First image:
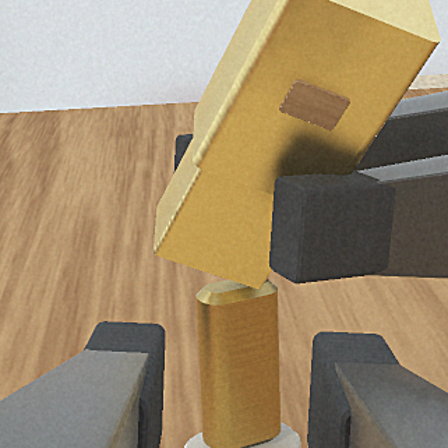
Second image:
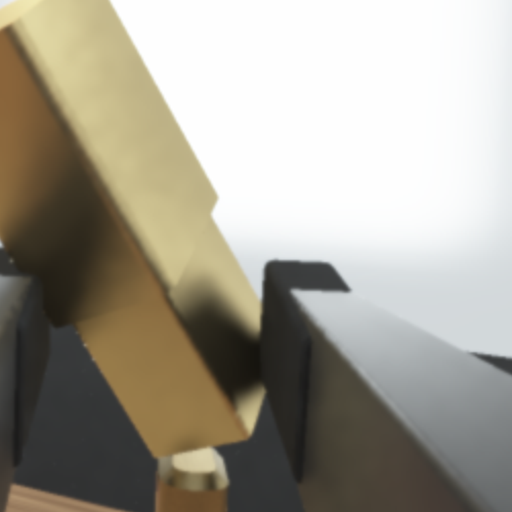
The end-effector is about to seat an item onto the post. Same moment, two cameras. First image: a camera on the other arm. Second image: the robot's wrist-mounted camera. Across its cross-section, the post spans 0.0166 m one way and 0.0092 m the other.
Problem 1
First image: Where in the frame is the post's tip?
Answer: (236, 283)

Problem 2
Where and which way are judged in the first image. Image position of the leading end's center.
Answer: (207, 247)

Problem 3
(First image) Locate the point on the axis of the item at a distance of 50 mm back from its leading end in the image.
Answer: (327, 43)

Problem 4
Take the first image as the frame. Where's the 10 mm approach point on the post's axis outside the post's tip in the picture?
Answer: (234, 235)

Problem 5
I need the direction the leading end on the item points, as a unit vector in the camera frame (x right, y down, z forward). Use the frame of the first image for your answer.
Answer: [-0.37, 0.69, 0.62]

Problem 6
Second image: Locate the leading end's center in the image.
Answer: (220, 396)

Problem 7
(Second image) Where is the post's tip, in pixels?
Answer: (192, 455)

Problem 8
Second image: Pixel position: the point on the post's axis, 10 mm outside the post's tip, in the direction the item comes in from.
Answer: (196, 383)

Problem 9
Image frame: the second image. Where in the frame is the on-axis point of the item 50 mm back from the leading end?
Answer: (43, 94)

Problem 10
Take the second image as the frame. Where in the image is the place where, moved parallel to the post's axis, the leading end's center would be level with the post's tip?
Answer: (217, 447)

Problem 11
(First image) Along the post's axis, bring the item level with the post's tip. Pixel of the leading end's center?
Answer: (209, 281)

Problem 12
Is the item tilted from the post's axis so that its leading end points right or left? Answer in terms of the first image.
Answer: Left

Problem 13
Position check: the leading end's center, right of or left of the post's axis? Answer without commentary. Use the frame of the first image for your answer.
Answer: Left

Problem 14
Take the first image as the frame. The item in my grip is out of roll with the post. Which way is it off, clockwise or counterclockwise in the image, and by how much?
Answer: Clockwise, by 24°.

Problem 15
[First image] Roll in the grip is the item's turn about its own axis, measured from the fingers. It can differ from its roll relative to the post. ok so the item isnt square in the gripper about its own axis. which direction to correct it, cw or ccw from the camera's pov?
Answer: ccw

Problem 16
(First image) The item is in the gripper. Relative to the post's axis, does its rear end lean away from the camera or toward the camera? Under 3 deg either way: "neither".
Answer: Toward

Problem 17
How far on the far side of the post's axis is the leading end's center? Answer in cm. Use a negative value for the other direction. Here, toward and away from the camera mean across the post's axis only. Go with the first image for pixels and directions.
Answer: 0.2

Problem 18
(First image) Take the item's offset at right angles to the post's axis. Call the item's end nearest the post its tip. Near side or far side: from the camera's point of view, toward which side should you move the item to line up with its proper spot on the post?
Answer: Near side

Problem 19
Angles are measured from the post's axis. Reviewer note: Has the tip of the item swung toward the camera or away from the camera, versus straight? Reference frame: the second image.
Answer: The tip has swung 18° away from the camera.
